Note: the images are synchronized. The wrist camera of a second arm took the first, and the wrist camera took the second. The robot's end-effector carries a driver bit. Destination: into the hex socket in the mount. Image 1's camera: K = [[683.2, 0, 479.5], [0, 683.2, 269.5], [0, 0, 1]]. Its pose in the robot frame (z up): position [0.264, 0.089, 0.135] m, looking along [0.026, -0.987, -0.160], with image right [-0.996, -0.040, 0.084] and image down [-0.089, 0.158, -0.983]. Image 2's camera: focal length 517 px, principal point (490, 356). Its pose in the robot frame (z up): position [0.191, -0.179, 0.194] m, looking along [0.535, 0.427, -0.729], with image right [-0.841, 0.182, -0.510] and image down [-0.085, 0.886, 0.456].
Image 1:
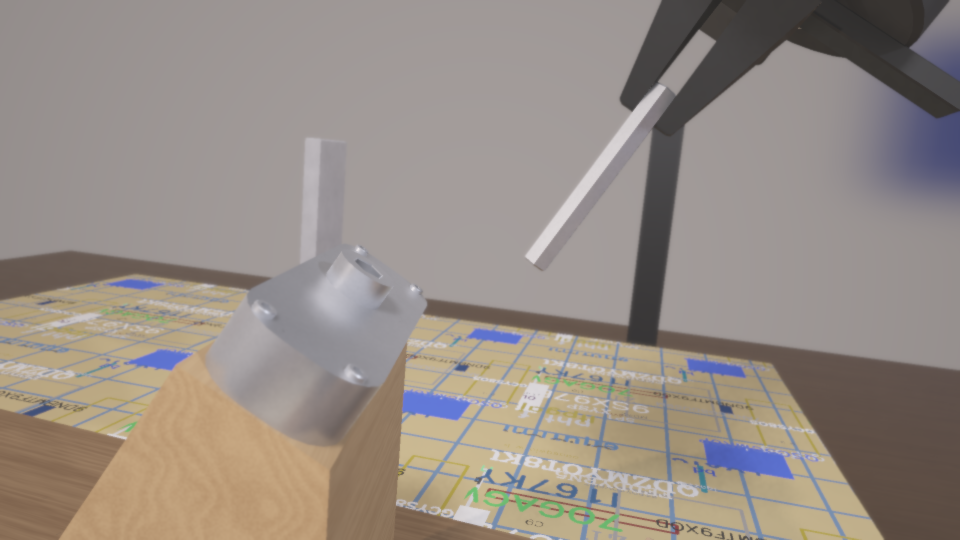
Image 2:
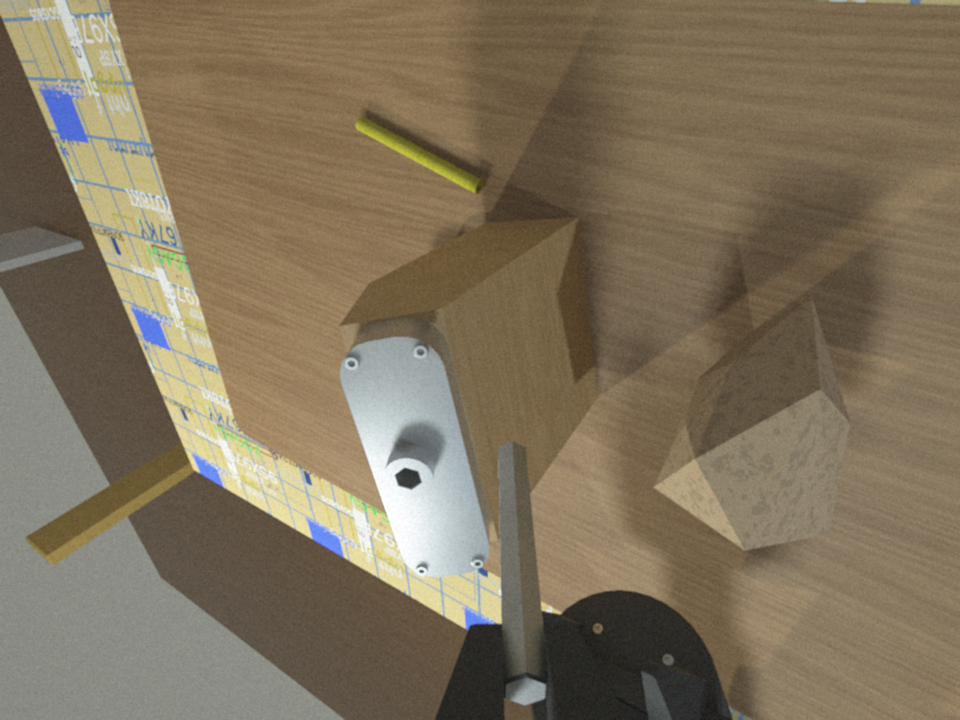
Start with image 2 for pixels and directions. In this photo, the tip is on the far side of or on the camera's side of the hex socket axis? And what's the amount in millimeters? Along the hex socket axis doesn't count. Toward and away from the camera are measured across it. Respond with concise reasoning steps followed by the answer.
Image 2: tip at (511, 452), hex socket at (408, 478)
Image 1: tip at (534, 264), hex socket at (368, 267)
Let g be the gap along the axis, d the offset away from image 2's camera, and s the offset to the right in image 2
s ≈ 28.0 mm
In image 2 it looks -11.1 mm out along the axis: 0.64 g + 0.76 d - 0.1 s = -11.1
In image 1 it looks 27.0 mm out along the axis: 0.97 g - 0.22 d - 0.09 s = 27.0
Solving: g = 23.5 mm, d = -30.7 mm
So: camera's side, 30.7 mm
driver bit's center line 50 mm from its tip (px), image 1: (645, 117)
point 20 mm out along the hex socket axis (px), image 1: (413, 203)
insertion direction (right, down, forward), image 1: [-0.59, 0.80, 0.15]
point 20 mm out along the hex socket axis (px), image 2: (397, 525)
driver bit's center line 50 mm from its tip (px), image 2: (522, 635)
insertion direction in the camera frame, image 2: [0.00, -0.43, 0.90]
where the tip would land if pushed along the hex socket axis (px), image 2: (509, 404)
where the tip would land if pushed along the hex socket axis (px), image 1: (485, 329)
